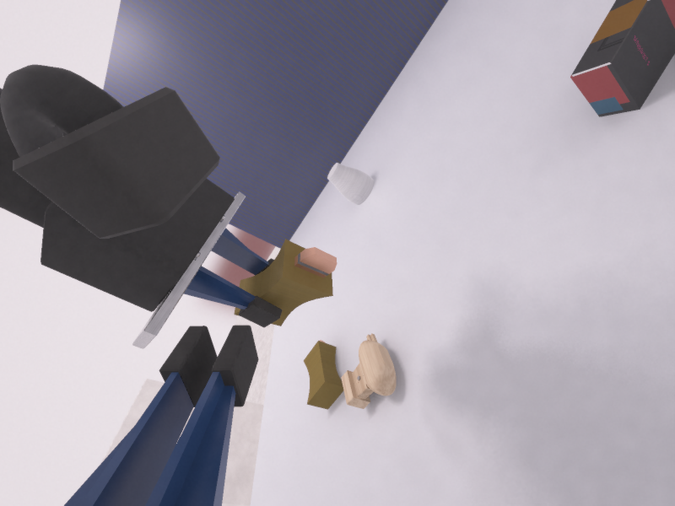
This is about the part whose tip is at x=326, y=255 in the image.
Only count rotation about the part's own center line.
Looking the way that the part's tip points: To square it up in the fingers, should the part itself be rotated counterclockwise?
yes
